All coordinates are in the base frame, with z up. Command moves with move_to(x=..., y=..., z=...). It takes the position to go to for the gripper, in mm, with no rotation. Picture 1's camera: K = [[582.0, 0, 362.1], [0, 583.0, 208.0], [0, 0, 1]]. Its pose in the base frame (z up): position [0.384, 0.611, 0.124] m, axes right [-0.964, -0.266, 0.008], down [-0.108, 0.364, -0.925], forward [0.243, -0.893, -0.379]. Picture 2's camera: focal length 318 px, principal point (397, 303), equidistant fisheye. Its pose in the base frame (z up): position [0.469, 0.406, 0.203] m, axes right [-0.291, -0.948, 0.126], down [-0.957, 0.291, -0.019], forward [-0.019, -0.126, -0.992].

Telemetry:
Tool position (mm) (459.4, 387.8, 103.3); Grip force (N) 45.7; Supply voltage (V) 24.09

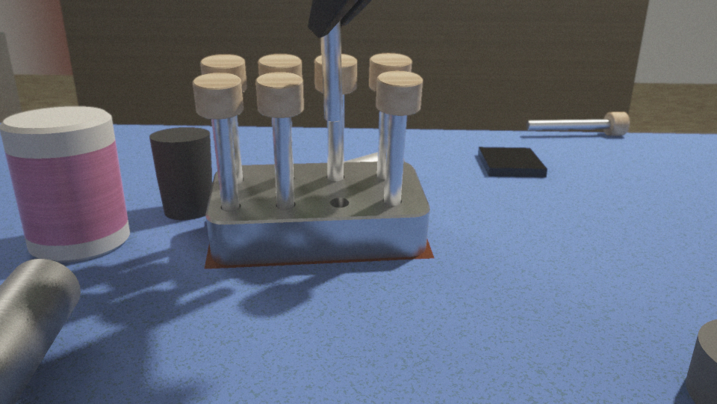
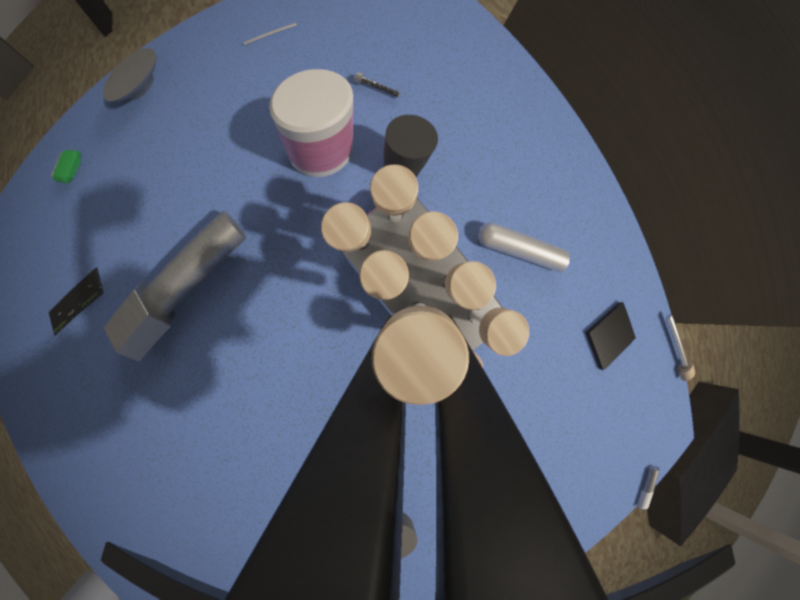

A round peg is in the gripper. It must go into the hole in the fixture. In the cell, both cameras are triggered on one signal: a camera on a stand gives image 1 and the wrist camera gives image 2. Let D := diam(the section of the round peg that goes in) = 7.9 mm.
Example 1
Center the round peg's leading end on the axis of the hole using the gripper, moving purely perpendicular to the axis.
move_to(x=456.5, y=388.2, z=103.1)
